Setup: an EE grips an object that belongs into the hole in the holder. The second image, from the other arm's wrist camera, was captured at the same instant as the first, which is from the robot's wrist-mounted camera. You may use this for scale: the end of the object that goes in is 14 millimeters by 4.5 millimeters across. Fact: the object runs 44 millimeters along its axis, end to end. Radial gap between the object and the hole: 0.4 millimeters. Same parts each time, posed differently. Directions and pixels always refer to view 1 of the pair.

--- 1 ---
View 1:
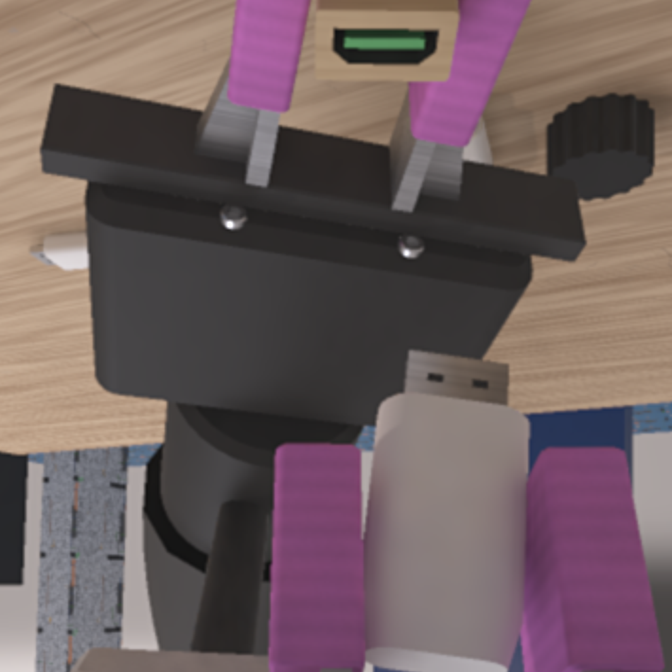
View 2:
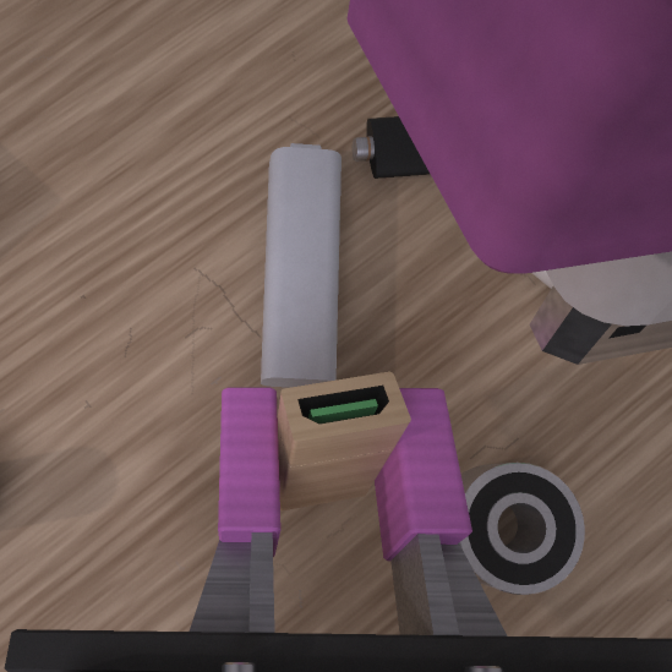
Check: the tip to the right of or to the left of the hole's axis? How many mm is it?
Right, 7.1 mm
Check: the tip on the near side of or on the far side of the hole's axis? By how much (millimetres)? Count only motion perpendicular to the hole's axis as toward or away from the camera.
Far side, 20.7 mm
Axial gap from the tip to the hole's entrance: 40.6 mm

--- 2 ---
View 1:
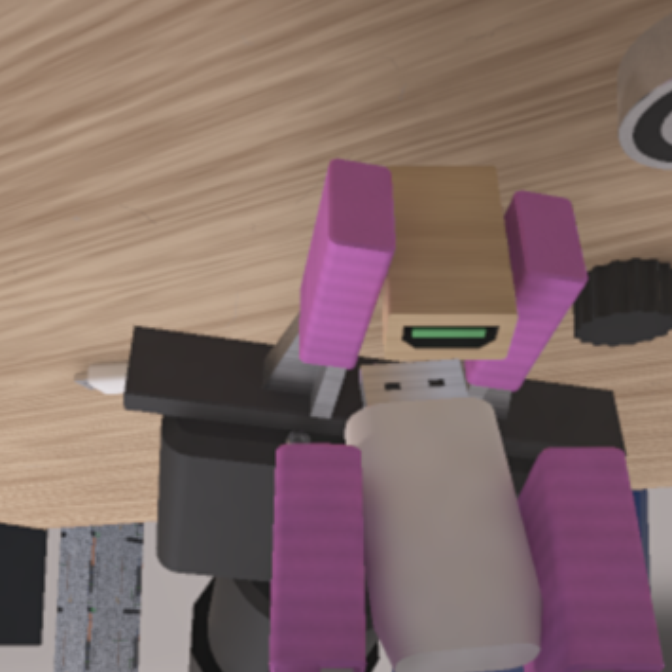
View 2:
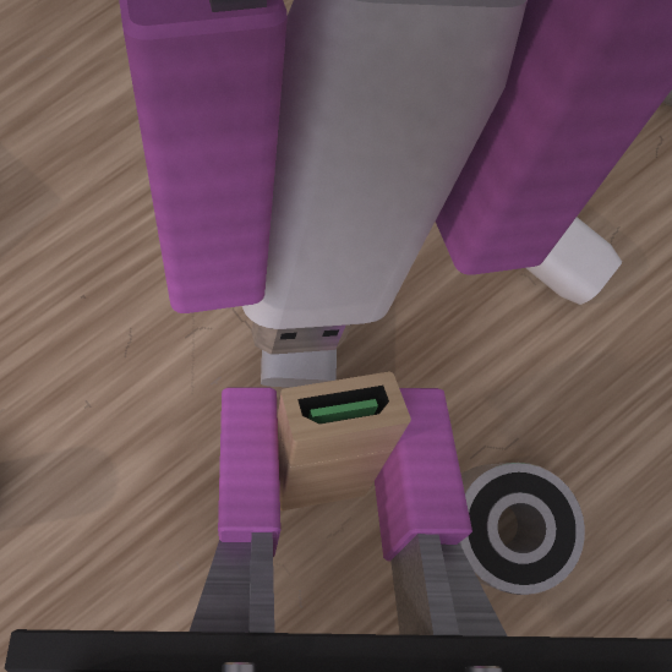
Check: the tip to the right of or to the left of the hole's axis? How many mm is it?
Left, 6.4 mm
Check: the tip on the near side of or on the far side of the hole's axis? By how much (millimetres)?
Near side, 6.9 mm
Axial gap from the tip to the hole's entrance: 11.7 mm

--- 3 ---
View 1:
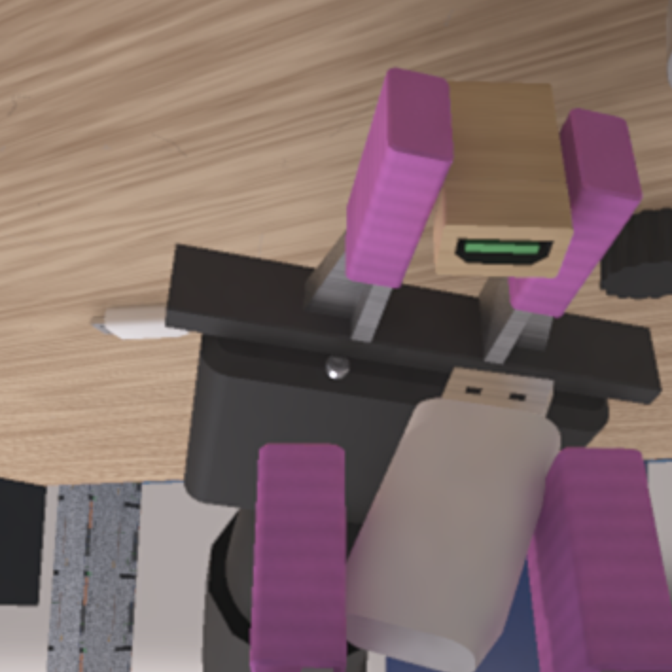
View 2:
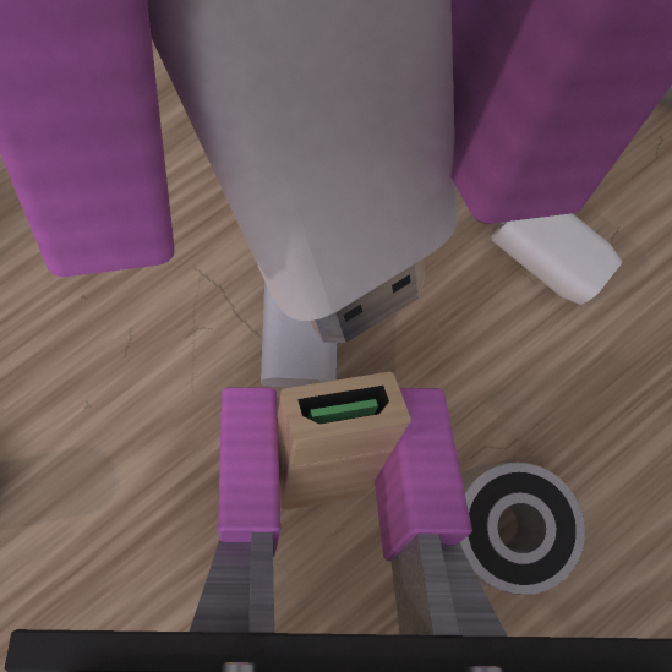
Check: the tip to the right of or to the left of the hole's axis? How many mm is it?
Left, 1.6 mm
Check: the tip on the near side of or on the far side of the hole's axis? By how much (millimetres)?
Far side, 0.5 mm
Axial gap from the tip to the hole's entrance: 24.8 mm

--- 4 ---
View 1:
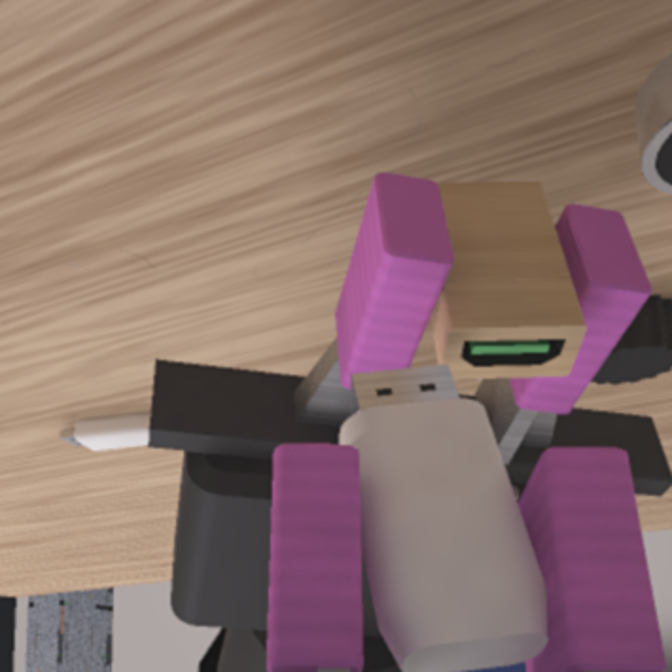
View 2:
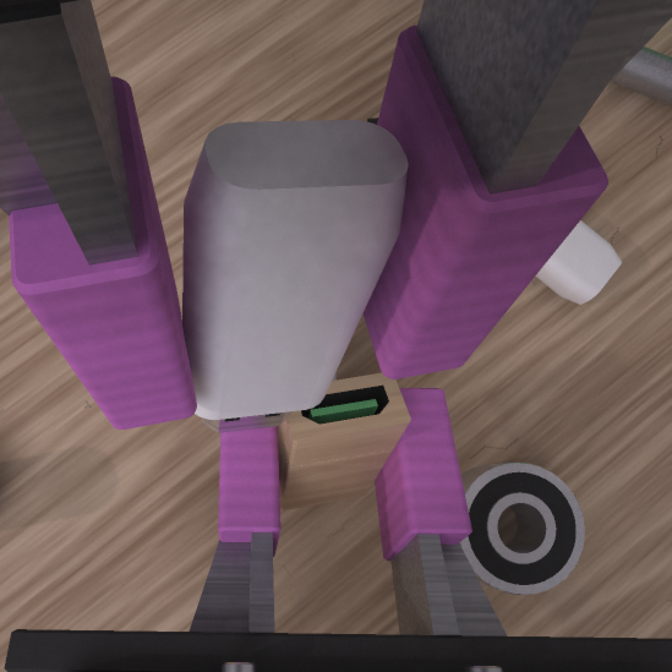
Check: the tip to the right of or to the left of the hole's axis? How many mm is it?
Left, 16.4 mm
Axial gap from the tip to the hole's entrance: 3.5 mm

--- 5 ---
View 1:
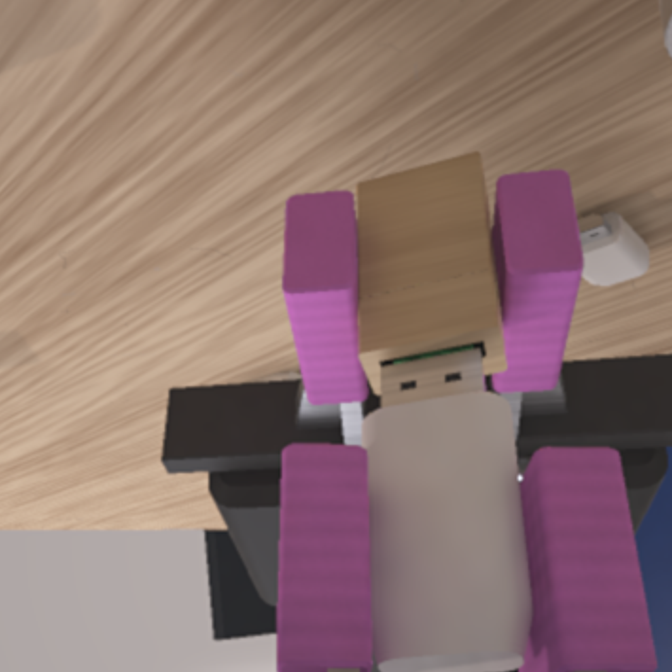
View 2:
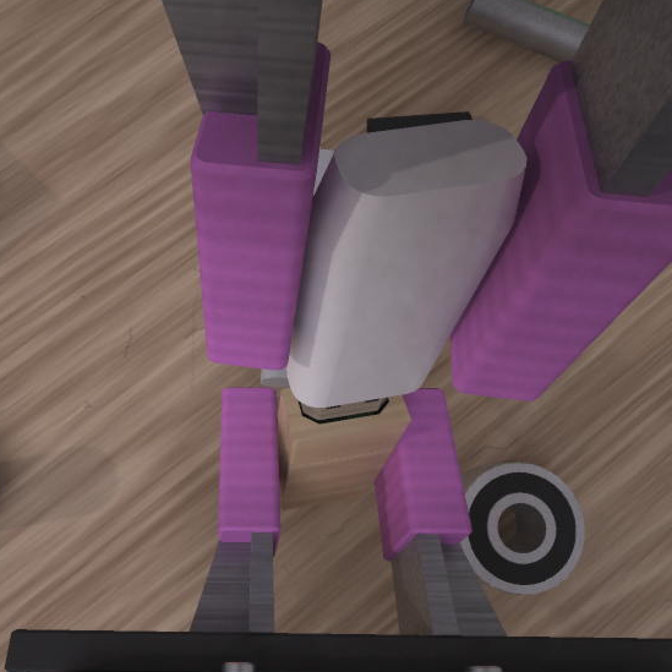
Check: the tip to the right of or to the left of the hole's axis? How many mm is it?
Left, 0.2 mm
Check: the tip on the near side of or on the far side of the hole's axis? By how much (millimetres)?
Far side, 0.1 mm
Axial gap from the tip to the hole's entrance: 0.5 mm
